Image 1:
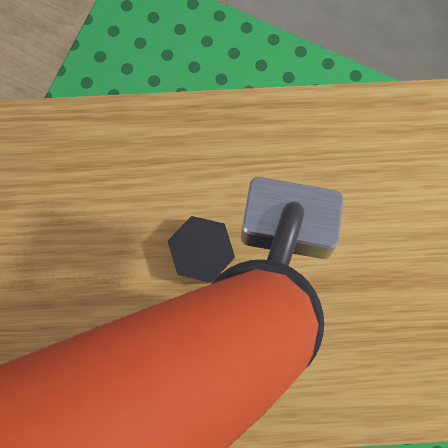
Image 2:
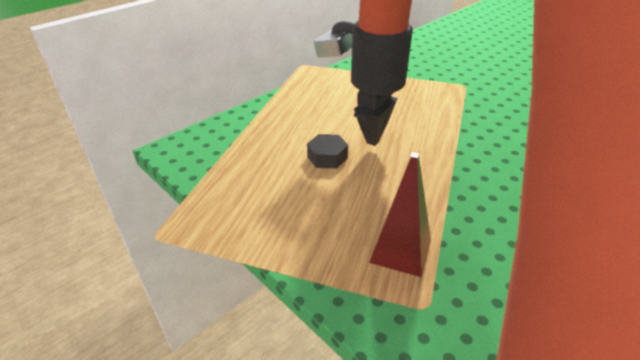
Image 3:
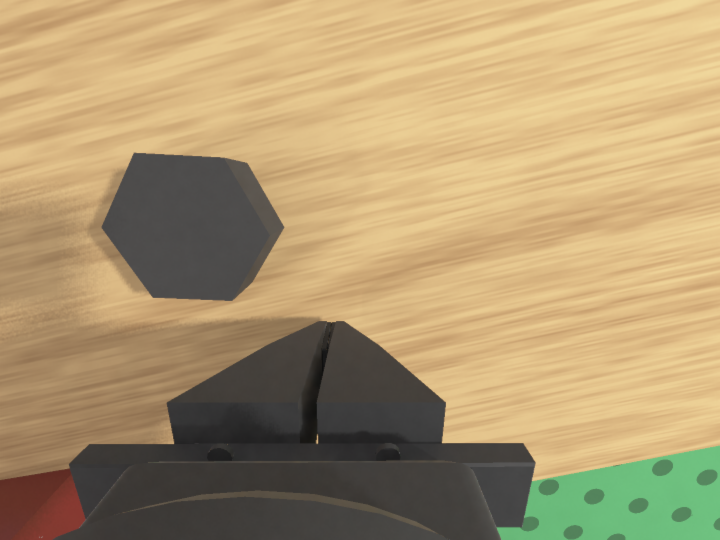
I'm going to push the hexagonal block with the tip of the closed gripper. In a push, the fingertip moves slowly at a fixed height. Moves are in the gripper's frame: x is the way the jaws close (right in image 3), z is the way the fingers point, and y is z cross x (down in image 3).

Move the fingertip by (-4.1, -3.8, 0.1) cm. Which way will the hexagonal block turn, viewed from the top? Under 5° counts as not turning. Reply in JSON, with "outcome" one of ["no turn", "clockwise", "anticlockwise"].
{"outcome": "no turn"}
